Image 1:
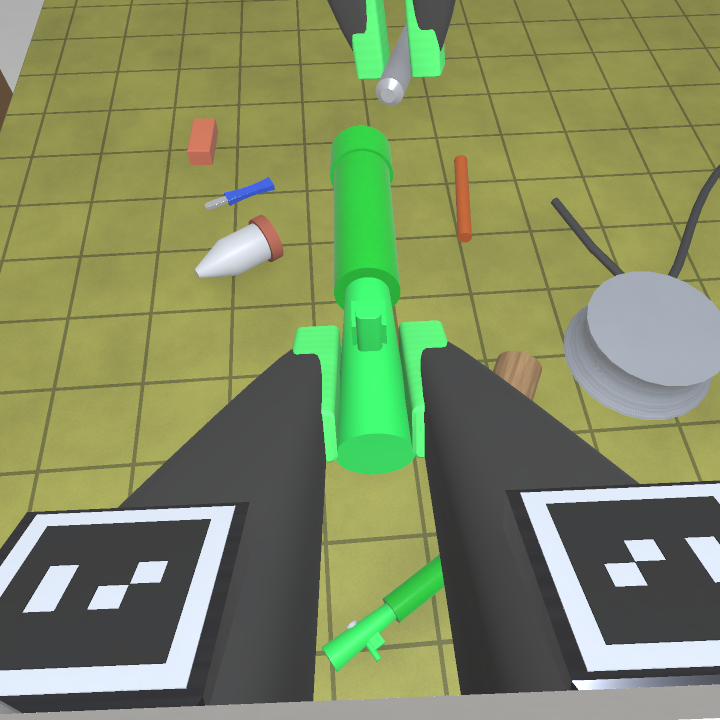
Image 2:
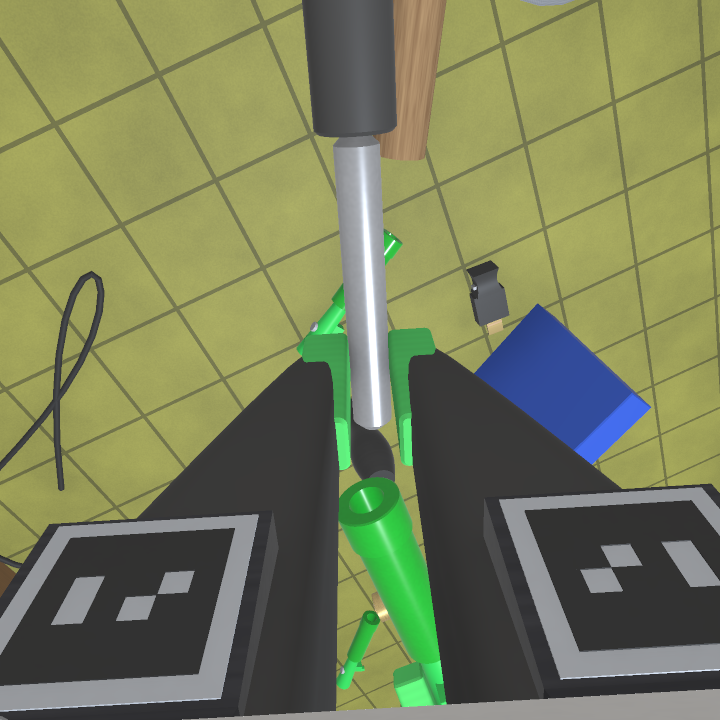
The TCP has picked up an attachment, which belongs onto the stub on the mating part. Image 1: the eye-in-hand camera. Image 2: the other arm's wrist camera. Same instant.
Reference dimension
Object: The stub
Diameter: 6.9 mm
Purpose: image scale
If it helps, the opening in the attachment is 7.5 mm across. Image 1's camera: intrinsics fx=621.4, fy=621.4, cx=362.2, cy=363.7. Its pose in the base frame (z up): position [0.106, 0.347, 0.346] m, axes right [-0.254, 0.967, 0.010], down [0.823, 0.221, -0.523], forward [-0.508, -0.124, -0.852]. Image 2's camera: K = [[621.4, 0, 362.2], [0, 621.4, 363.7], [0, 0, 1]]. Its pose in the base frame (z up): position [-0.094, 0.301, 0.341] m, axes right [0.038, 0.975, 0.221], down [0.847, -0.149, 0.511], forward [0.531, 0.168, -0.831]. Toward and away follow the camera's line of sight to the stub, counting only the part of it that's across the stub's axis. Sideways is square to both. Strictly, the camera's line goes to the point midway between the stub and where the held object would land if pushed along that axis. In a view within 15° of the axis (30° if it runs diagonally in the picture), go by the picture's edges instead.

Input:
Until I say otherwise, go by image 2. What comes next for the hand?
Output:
Swing the attachment's back end 16.2° left, pivoting on its leading end. Shift the attachment 2 mm right and 3 mm toward the camera. Then guide it straight on.
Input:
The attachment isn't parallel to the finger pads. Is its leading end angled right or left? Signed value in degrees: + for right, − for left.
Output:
0.0
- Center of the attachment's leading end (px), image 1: (360, 152)
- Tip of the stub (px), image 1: (387, 95)
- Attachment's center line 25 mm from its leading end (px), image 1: (363, 223)
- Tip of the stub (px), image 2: (373, 424)
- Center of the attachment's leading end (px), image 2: (366, 499)
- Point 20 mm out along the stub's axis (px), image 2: (378, 510)
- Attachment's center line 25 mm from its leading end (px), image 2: (404, 582)
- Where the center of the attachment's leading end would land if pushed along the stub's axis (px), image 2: (360, 416)
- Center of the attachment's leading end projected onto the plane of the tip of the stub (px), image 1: (380, 107)
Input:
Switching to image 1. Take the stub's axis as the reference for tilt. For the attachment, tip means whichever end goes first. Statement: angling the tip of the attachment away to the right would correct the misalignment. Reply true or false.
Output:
true
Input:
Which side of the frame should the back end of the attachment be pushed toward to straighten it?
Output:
Left
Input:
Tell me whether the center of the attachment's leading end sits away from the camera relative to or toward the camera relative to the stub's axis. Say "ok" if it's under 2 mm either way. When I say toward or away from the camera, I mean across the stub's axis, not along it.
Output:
Away
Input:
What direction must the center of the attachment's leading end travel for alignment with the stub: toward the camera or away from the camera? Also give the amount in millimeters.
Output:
4 mm toward
